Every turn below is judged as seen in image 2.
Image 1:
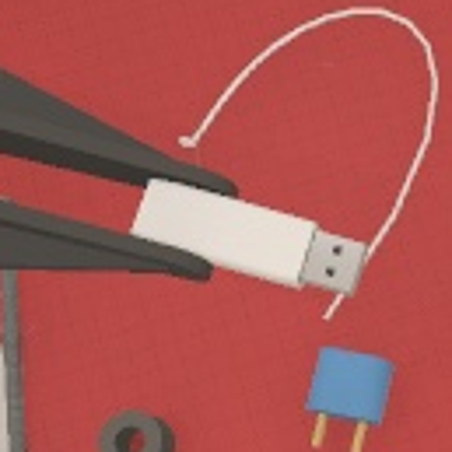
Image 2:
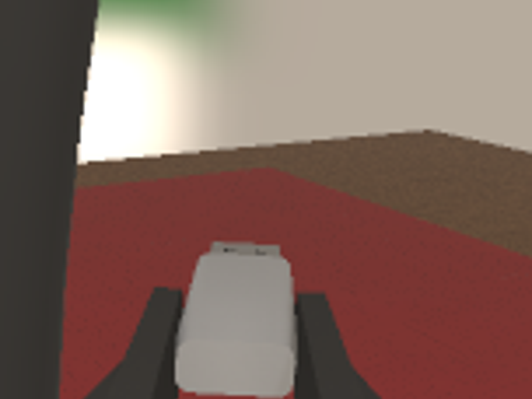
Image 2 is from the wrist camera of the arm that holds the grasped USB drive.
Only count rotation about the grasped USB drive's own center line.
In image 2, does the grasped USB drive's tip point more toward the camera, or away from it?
Away
